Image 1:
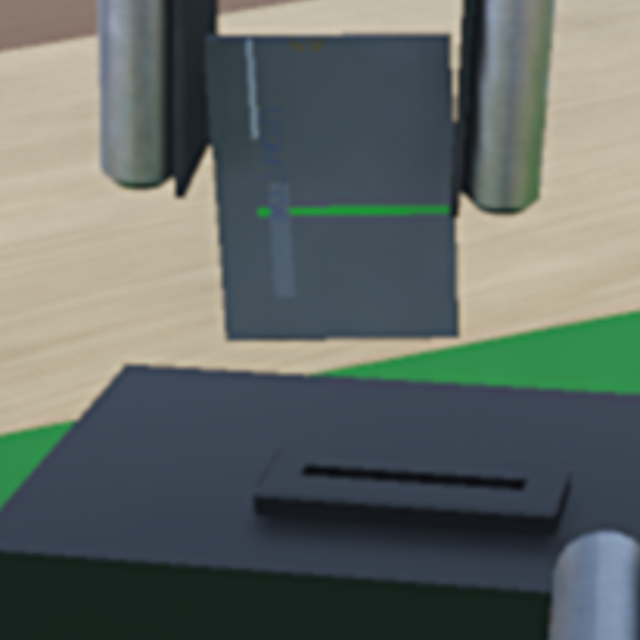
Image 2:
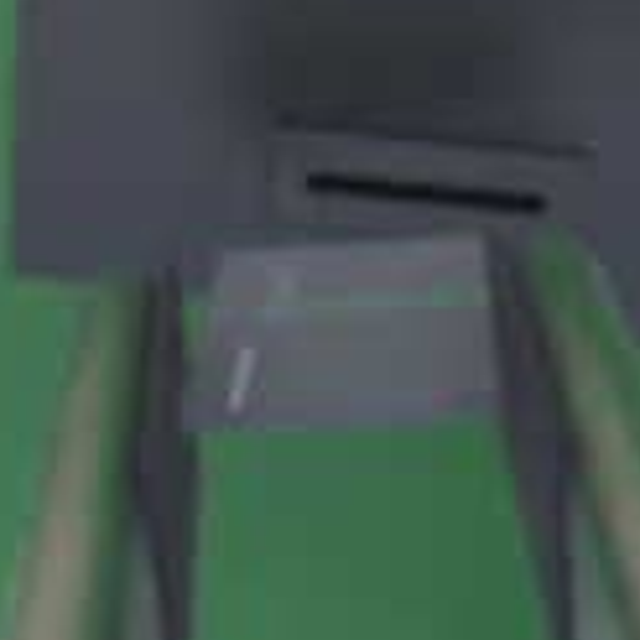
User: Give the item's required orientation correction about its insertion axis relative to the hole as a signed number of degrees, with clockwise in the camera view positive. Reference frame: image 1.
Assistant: 10°
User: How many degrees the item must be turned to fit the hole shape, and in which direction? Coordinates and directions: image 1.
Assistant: 10° clockwise
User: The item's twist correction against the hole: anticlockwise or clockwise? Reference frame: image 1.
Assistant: The twist correction is clockwise.
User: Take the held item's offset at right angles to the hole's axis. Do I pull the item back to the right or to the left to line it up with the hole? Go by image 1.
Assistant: right
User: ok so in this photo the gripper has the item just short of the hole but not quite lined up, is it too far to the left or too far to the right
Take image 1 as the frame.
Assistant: too far to the left
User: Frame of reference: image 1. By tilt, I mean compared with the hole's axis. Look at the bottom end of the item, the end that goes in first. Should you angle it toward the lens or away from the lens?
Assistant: away
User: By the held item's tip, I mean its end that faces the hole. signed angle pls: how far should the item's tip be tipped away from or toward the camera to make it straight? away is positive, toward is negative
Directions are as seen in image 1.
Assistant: +3°
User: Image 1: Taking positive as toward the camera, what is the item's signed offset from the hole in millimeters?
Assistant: -1.6 mm
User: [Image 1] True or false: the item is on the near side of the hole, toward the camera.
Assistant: False
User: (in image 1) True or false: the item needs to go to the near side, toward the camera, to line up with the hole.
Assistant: True
